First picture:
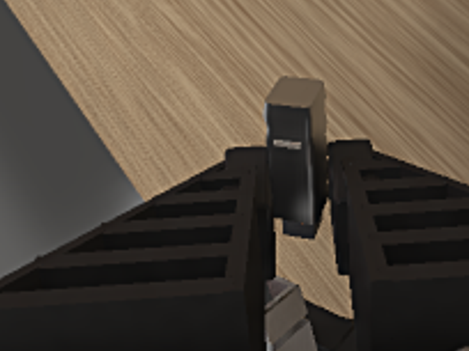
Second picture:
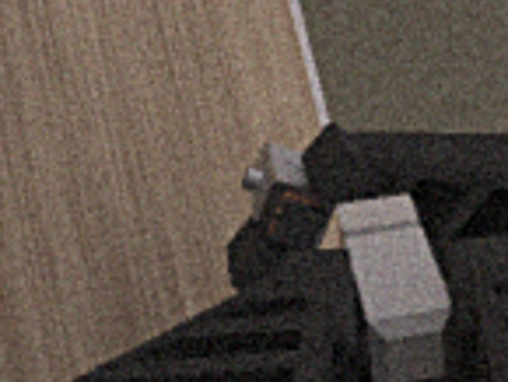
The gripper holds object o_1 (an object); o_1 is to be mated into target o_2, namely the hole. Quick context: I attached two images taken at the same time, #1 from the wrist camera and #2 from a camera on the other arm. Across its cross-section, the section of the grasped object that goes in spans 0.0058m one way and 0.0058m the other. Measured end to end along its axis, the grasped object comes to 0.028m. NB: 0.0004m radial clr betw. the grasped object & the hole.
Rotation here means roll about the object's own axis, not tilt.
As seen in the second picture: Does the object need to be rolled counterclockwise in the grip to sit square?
no

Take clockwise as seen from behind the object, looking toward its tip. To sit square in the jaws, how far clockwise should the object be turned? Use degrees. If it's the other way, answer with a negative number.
-19

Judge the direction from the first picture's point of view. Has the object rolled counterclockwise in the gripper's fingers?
no

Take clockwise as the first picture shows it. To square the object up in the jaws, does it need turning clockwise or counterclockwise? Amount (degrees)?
counterclockwise, 19°
